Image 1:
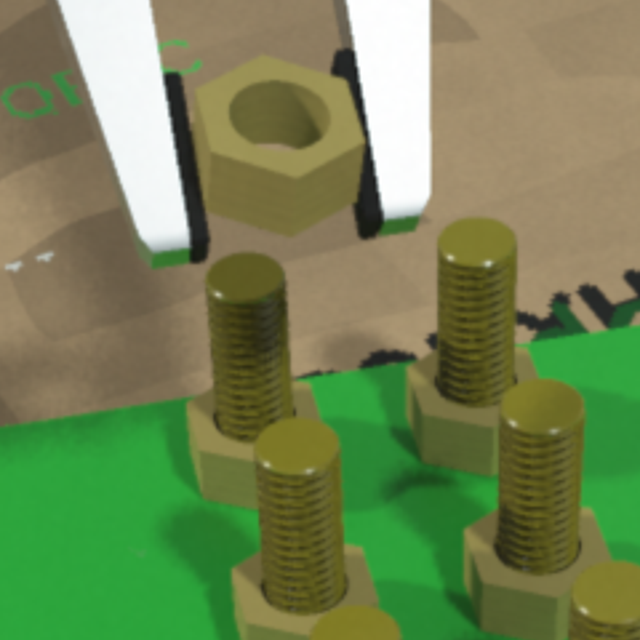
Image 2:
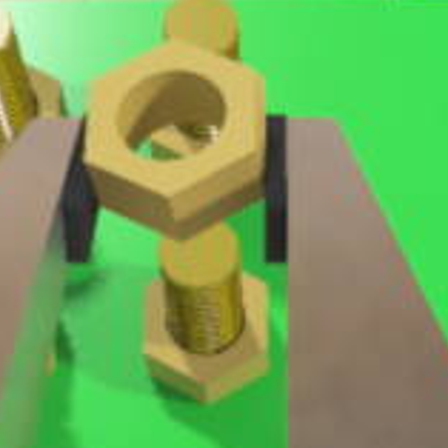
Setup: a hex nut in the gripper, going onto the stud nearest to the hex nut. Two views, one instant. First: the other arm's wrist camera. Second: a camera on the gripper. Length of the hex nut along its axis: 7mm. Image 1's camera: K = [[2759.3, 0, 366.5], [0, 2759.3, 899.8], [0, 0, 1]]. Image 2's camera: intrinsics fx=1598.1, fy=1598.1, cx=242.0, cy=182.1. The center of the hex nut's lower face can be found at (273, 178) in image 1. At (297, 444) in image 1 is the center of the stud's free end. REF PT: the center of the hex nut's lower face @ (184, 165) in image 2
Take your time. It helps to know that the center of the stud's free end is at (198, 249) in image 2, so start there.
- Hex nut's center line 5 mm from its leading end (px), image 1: (278, 132)
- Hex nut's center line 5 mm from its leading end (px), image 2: (174, 128)
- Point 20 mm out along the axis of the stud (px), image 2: (187, 153)
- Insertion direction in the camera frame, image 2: [0.02, 0.44, 0.90]
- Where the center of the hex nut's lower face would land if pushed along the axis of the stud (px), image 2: (199, 289)
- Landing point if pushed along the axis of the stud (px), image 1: (286, 415)

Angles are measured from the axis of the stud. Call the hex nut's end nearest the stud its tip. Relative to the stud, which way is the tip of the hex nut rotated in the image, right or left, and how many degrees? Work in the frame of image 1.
Left, 7 degrees

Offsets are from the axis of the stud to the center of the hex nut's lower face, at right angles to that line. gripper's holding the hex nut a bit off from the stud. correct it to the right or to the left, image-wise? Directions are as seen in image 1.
to the right

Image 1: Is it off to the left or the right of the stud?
left

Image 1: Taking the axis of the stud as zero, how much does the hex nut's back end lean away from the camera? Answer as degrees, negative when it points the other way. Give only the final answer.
-7

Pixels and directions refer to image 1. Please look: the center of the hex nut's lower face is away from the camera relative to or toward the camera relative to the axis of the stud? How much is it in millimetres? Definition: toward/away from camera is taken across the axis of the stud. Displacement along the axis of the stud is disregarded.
Away, 4.0 mm

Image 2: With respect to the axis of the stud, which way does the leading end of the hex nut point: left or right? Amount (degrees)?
Right, 5°

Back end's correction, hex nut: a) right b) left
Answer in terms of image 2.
a

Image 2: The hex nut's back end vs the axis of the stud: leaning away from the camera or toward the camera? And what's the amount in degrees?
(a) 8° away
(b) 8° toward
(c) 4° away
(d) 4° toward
a

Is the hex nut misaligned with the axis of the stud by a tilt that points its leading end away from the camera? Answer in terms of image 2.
No
